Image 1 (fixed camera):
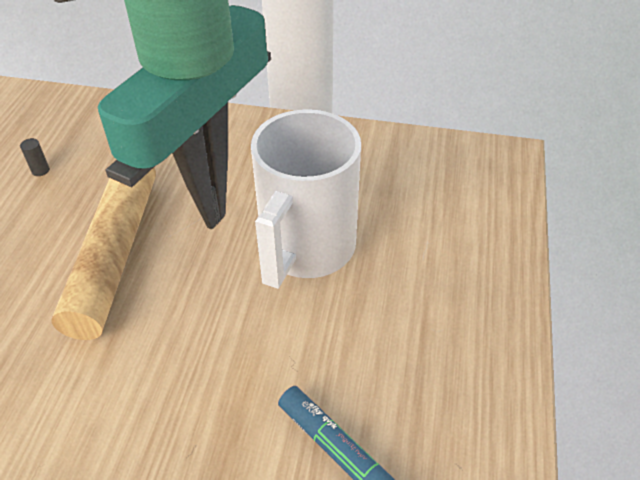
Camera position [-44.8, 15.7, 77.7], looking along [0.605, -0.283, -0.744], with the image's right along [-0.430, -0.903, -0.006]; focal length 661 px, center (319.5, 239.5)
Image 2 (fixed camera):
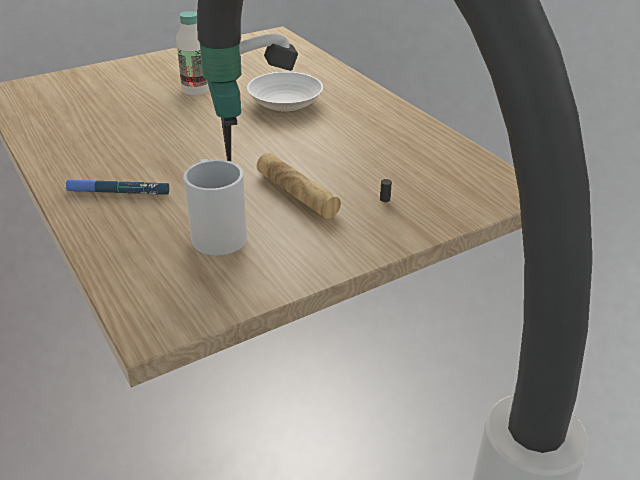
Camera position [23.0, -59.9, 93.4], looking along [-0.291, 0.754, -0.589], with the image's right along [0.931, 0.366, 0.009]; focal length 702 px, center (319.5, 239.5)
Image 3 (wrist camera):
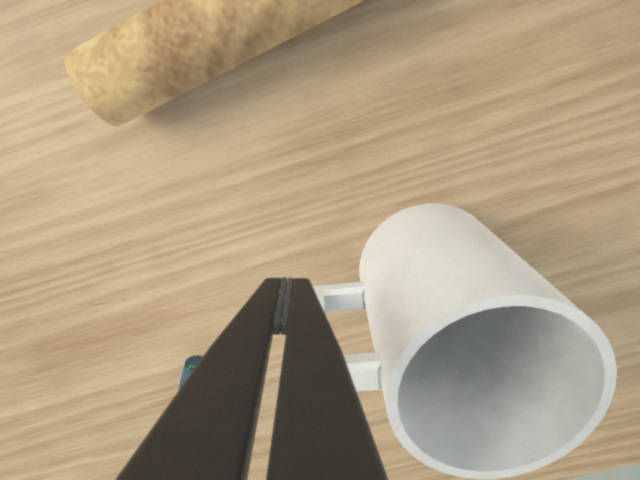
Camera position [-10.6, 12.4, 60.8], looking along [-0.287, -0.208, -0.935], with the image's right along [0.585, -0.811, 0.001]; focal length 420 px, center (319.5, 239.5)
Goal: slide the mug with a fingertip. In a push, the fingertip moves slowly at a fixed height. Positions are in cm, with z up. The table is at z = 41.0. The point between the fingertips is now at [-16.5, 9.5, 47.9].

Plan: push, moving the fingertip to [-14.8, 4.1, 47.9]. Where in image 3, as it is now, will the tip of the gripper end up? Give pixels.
[440, 327]

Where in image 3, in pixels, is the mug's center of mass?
[435, 310]

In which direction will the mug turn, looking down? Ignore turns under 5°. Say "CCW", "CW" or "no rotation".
CW

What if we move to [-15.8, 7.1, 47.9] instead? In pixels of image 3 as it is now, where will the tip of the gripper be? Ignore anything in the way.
[354, 303]

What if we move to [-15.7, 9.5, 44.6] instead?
[304, 231]
